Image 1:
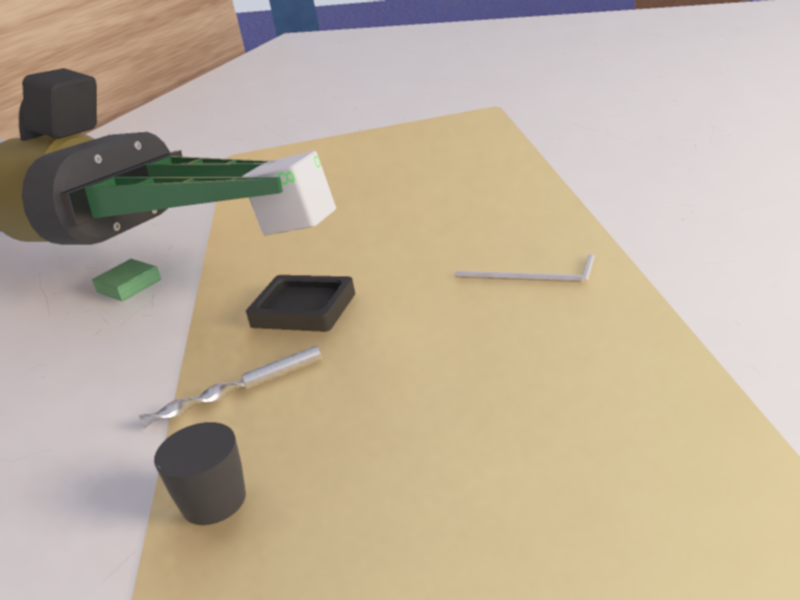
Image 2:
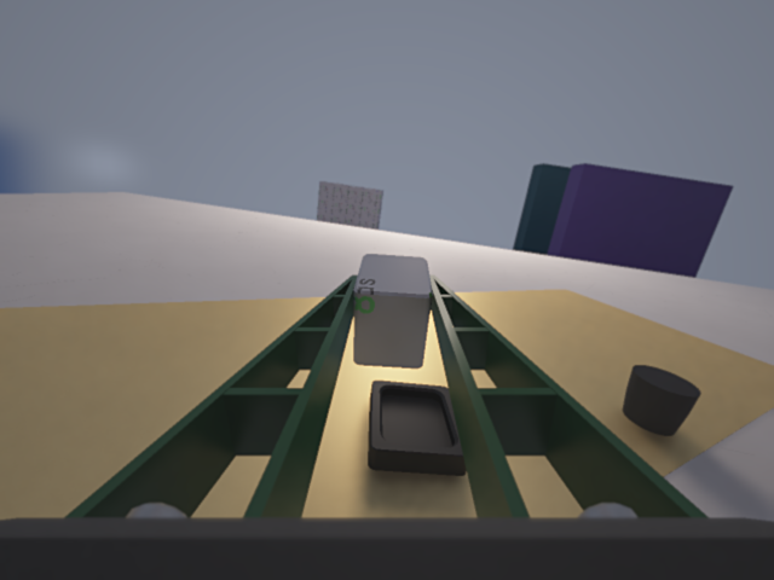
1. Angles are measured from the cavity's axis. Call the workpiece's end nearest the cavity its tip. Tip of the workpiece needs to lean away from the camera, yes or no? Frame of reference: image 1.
Yes

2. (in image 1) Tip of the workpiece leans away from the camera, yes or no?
No

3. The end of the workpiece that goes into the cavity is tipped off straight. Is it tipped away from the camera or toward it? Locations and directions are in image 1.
toward

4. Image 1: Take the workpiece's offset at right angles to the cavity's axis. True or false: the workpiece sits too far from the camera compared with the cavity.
True

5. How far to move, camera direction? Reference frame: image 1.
15 mm toward the camera.

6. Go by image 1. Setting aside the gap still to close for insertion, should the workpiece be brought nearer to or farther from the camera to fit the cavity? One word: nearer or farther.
nearer

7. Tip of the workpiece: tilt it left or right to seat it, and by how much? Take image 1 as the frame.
Left by 7°

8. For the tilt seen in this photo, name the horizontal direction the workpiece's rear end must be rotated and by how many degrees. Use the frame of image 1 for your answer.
Right, 7°

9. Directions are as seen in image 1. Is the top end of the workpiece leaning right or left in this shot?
Left.

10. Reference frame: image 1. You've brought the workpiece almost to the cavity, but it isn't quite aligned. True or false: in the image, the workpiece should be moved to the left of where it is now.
True

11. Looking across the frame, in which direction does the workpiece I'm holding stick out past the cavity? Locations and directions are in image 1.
To the right.
